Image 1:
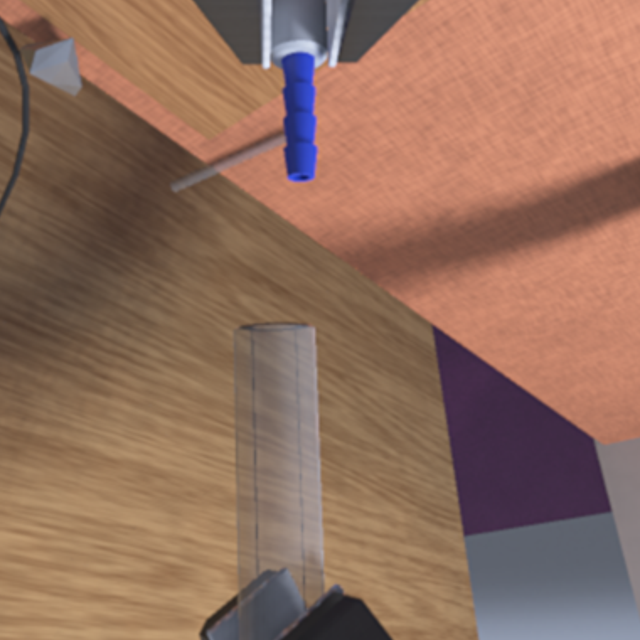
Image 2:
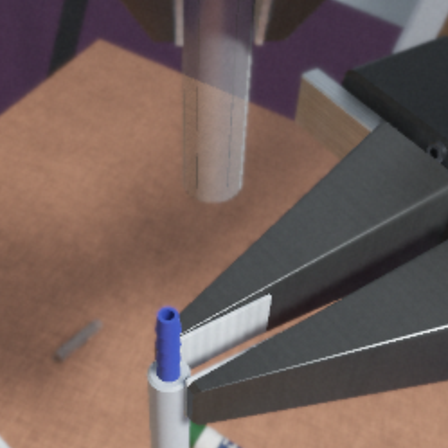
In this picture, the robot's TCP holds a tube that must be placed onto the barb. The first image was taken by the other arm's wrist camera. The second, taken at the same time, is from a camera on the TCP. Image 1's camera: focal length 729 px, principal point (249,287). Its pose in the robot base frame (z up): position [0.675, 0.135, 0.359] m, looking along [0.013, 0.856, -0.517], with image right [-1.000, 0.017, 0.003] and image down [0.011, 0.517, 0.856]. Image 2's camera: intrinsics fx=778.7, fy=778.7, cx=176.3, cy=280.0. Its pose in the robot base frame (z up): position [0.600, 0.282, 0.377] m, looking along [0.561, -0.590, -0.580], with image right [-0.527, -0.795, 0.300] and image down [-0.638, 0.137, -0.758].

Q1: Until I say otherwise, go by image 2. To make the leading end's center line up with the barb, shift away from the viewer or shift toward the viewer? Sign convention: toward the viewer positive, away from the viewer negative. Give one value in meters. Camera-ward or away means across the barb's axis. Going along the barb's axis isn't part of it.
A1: 0.0091

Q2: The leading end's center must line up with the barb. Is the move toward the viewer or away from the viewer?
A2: toward

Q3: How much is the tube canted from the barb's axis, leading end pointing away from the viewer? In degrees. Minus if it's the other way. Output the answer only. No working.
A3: 1

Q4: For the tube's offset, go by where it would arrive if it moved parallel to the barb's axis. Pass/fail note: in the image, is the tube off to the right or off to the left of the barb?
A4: Off to the right

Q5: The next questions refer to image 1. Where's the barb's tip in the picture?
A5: (300,177)

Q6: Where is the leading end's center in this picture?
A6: (273,326)

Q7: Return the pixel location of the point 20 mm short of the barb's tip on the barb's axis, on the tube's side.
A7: (304,331)

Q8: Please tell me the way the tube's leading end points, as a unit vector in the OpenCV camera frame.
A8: [-0.02, -0.99, 0.16]

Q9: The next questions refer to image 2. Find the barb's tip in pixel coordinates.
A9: (167,315)

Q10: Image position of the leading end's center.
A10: (212,183)

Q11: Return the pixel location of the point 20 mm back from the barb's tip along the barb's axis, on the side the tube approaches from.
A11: (166,228)

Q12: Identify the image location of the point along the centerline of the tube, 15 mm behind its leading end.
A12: (215,103)

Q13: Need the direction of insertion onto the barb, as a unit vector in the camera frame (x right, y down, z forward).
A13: [0.00, 0.66, 0.75]

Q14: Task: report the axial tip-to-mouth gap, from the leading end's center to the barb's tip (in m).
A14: 0.0208

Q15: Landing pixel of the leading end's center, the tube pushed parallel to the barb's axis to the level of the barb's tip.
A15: (208,274)

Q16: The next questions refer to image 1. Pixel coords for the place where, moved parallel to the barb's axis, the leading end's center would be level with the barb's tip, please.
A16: (271,147)

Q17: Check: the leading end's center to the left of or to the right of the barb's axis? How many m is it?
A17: 0.0036 m left
